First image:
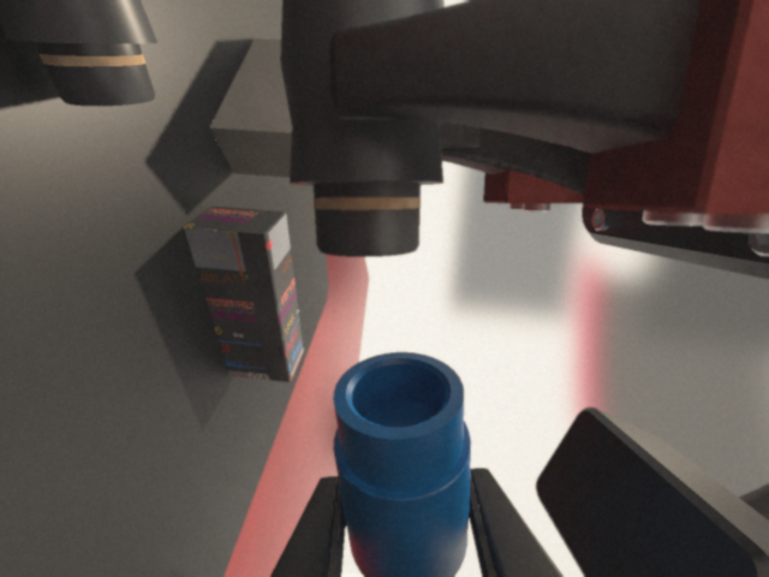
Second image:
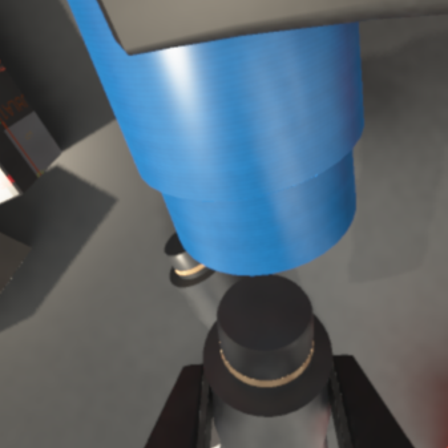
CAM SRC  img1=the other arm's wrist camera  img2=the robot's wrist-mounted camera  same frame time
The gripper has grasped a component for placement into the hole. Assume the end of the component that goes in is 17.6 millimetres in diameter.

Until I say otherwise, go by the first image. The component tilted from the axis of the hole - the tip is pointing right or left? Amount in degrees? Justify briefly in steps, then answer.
Tip at [368, 249]
30 mm back along its center line: [365, 49]
If it were straight, that would be at [349, 40]
The difference has a component of 14.4 px right
At about 6.94 px/mm, that's 14.4 / 6.94 = 2.1 mm
Its tail end leans asin(2.1 / 30) = 4° that way, so its tip points left
Answer: left, 4°
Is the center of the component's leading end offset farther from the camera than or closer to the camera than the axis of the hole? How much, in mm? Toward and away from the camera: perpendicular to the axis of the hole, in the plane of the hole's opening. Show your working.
The first image: tip at [368, 249], hole at [398, 387]
The second image: tip at [264, 308], hole at [264, 203]
Let g be the gap along the axis, d the offset away from the first image's camera, and s the offset to the right in the first image
s ≈ -3.3 mm
In the first image it looks 23.2 mm out along the axis: 0.78 g + 0.63 d + 0.02 s = 23.2
In the second image it looks -4.2 mm across the axis (right is positive): -0.99 d - 0.11 s = -4.2
Solving: g = 26.1 mm, d = 4.6 mm
Answer: farther, 4.6 mm
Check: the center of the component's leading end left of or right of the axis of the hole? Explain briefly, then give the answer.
Tip at [368, 249], hole at [398, 387]
Gap along the axis ≈ 26.1 mm
Pushed straight in, it lands at [380, 374]
Its miss has a component of 16.9 px left
Scale that way ≈ 5.12 px/mm
Offset = 16.9 / 5.12 = 3.3 mm
Answer: left
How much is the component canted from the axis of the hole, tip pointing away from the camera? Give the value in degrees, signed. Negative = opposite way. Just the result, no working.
-8
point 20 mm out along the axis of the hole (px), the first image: [391, 290]
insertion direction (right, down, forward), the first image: [0.07, 0.92, 0.38]
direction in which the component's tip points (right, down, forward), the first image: [0.01, 0.97, 0.26]
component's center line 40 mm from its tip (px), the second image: [272, 433]
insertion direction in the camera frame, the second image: [-0.19, -0.85, -0.49]
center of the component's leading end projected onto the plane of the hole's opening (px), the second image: [232, 194]
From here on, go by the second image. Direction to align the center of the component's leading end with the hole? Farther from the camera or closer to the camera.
closer
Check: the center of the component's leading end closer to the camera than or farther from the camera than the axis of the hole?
farther
